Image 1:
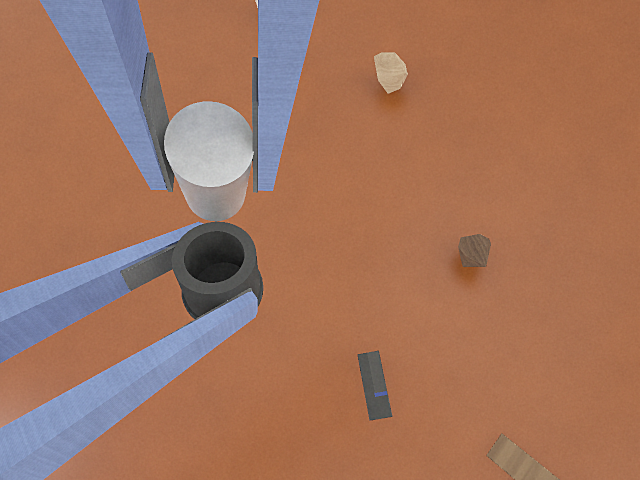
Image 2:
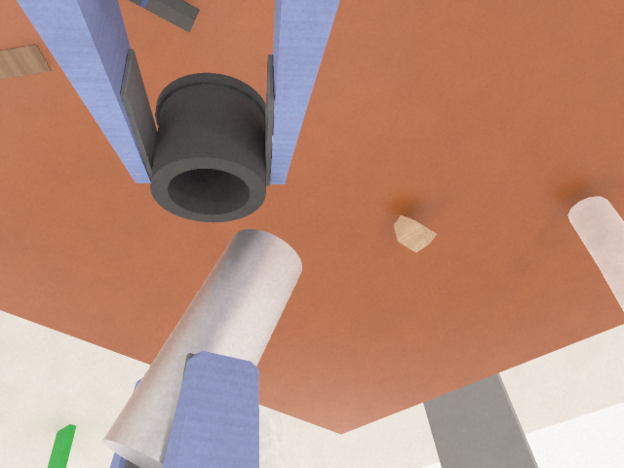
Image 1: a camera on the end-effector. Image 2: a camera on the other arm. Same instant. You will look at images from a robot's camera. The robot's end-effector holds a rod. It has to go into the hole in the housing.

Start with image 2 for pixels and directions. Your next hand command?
Swing the rod's back end 25.7° to the right and 7.9° away from the viewer, pivoting on its tip. Move the rod 17.6 mm to the left and 11.8 mm toward the viewer. Then slide it straight in.
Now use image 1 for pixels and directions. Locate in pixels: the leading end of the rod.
(215, 192)
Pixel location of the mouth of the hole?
(214, 256)
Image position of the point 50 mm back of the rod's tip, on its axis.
(211, 157)
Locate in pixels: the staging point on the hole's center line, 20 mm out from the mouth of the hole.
(207, 229)
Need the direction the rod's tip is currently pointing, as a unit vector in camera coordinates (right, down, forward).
[-0.19, 0.12, 0.97]
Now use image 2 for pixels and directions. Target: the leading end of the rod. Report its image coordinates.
(266, 256)
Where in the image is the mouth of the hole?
(209, 193)
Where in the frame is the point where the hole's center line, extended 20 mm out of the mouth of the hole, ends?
(206, 252)
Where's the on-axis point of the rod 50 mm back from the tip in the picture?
(181, 408)
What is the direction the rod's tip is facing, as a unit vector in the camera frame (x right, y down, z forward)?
[0.36, -0.70, 0.62]
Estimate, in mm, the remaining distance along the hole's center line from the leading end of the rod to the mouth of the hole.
15.1 mm
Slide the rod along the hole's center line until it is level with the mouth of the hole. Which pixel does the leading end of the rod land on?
(265, 215)
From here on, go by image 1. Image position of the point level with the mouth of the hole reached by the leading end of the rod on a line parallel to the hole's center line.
(220, 213)
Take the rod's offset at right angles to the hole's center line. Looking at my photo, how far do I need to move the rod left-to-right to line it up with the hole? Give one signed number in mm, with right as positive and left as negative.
-6.2 mm
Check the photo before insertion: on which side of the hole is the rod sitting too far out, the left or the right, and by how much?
The right, 6.2 mm
